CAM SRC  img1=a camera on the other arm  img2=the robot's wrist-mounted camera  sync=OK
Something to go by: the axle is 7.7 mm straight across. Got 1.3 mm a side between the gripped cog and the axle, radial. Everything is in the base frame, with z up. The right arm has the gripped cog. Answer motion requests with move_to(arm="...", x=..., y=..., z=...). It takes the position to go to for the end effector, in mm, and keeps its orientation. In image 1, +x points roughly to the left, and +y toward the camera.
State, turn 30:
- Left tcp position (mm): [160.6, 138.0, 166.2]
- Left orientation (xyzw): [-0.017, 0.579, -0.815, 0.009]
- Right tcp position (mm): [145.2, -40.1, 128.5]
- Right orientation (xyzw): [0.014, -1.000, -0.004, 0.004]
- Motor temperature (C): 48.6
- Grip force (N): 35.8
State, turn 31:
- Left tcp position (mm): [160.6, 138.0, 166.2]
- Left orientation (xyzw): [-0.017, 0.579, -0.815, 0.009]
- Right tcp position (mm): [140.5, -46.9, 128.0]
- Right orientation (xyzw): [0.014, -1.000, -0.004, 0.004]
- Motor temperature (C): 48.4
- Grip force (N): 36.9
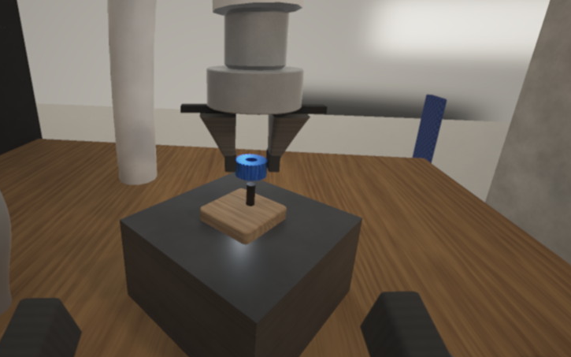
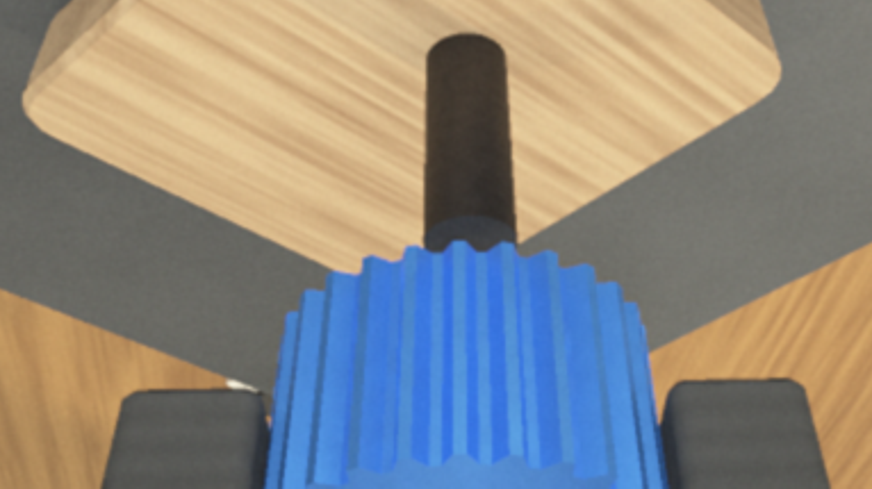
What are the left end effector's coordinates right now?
[160.6, 138.0, 166.2]
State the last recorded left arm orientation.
[-0.017, 0.579, -0.815, 0.009]
